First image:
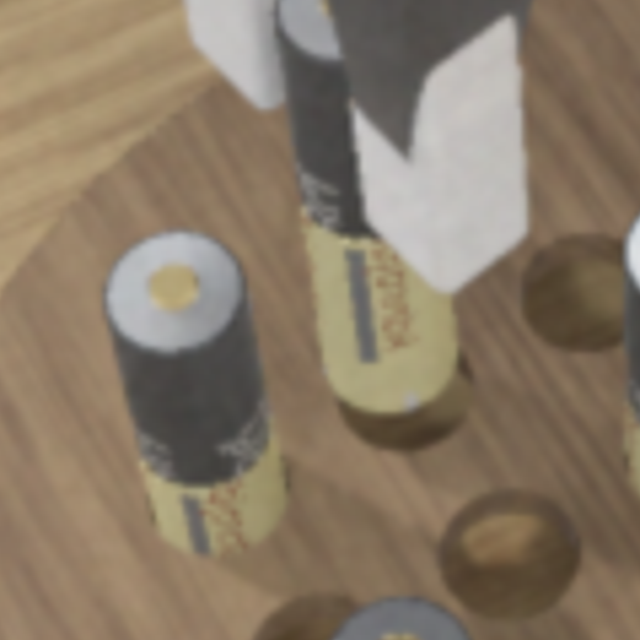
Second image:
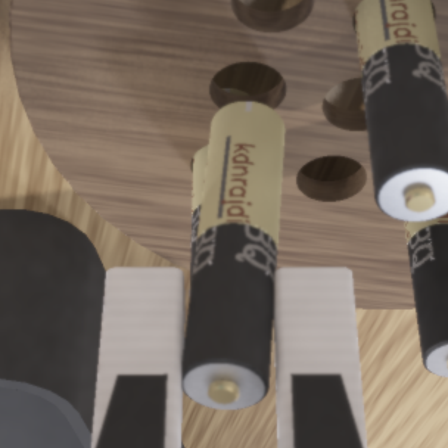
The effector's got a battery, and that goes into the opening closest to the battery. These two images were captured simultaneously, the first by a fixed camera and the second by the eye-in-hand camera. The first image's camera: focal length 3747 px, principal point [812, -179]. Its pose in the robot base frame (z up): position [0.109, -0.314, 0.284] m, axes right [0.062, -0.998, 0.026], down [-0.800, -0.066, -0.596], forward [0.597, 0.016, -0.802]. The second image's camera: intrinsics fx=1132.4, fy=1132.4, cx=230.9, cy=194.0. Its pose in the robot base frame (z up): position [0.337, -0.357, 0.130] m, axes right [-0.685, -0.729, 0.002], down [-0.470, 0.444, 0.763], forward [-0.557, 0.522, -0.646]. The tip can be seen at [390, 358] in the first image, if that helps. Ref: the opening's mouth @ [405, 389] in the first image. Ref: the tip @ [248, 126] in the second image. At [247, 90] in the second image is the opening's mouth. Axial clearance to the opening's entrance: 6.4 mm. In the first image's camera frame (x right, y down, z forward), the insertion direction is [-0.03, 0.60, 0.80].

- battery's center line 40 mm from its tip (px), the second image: [226, 358]
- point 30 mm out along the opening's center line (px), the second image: [250, 254]
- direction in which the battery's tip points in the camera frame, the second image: [0.07, -0.73, 0.68]
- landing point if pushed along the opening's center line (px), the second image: [247, 94]
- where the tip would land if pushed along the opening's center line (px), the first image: [395, 397]
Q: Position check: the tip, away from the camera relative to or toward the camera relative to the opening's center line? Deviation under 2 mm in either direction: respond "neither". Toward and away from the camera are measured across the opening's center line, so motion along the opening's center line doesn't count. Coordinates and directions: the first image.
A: neither
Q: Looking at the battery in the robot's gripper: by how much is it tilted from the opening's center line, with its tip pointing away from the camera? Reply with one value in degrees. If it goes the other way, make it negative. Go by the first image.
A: -5
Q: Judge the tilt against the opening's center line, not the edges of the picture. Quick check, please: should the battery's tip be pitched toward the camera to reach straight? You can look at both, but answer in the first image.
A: No
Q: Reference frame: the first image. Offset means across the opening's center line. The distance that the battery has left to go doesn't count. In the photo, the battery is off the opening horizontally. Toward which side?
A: The left side
